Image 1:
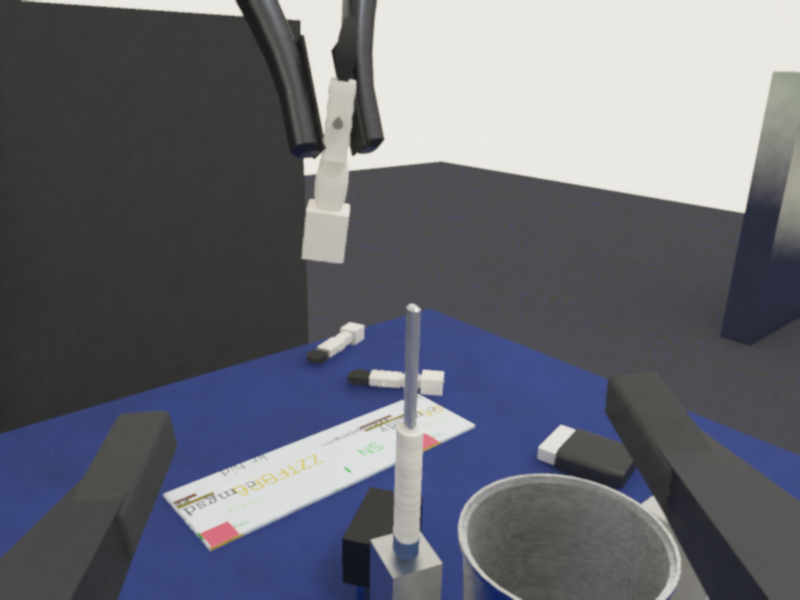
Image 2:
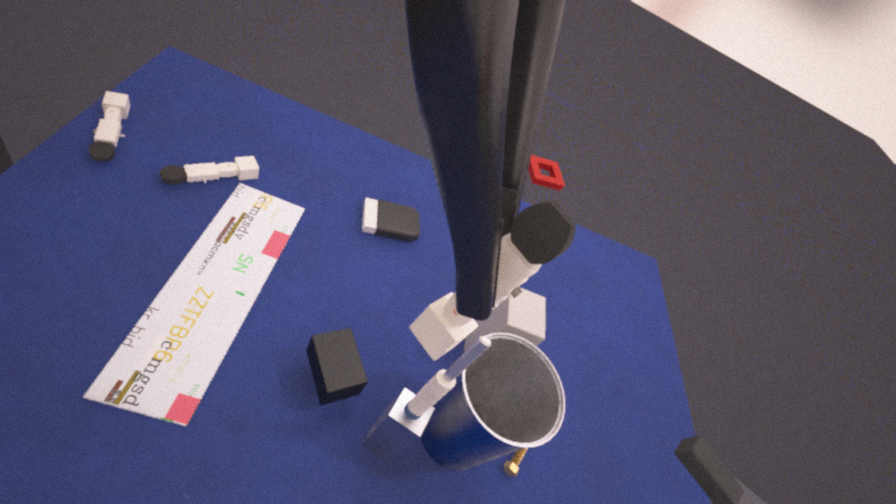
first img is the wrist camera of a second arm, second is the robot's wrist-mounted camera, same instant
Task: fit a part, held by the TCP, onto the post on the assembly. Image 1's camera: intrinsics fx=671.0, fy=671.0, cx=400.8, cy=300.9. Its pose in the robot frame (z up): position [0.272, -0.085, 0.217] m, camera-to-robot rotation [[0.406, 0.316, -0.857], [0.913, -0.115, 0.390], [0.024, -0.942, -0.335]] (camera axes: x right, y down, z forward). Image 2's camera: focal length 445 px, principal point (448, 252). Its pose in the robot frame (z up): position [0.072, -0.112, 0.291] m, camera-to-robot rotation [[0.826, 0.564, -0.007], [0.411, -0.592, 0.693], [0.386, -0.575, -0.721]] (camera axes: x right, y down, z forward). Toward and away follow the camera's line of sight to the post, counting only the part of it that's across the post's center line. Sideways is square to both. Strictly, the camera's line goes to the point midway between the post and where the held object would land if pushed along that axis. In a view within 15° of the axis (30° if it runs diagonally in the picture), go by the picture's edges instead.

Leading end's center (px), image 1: (323, 254)
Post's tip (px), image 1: (413, 305)
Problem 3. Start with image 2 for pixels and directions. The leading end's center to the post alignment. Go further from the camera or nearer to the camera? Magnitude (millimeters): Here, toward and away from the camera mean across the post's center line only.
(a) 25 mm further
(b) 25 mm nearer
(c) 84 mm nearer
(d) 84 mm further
a
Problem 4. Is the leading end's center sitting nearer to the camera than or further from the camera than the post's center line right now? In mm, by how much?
Nearer, 25 mm
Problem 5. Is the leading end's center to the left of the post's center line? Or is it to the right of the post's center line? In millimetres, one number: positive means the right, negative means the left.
-15
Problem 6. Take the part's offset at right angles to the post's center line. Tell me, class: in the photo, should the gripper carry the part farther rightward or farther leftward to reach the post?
It should carry it farther rightward.
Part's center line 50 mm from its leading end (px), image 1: (342, 84)
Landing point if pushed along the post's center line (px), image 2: (420, 351)
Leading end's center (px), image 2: (432, 336)
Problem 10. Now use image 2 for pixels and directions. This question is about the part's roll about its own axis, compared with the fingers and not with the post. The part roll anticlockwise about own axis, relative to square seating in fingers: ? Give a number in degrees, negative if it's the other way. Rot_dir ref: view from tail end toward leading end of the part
-24
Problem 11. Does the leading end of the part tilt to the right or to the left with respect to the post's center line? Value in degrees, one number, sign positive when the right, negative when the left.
-4
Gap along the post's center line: 13 mm
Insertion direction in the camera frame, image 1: [-0.02, 0.94, 0.34]
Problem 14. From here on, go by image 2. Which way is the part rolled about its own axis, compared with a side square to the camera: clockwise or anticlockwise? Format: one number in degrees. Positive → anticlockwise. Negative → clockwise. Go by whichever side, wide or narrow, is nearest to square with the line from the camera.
-8
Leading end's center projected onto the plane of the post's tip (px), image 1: (324, 293)
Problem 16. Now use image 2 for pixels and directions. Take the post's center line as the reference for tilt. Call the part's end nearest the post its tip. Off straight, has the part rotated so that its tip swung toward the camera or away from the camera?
Toward the camera
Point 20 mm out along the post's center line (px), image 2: (511, 316)
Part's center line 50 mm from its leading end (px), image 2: (520, 252)
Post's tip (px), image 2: (486, 340)
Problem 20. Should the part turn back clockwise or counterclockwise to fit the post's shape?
counterclockwise
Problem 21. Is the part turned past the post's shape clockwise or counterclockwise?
clockwise
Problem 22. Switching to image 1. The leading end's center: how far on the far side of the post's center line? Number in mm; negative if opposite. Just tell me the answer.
11
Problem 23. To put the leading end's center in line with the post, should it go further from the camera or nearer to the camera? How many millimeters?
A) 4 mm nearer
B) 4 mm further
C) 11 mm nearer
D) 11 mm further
C
